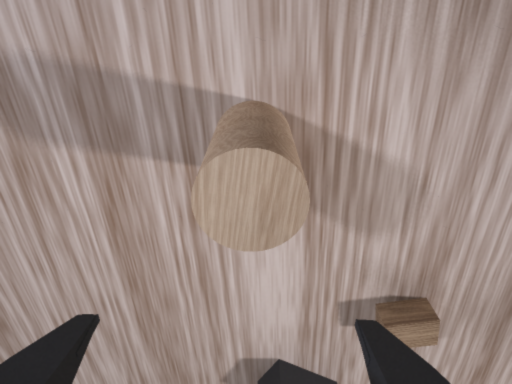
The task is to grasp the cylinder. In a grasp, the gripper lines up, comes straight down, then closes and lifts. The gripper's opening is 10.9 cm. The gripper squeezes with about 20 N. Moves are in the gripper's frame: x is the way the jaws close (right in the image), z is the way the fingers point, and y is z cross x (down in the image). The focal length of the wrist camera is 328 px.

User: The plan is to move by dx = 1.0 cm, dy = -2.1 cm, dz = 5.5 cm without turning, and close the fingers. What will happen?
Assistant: The fingers miss it, and close on air.

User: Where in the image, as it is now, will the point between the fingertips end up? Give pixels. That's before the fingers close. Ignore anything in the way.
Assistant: [253, 210]

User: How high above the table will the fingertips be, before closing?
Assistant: 11.9 cm
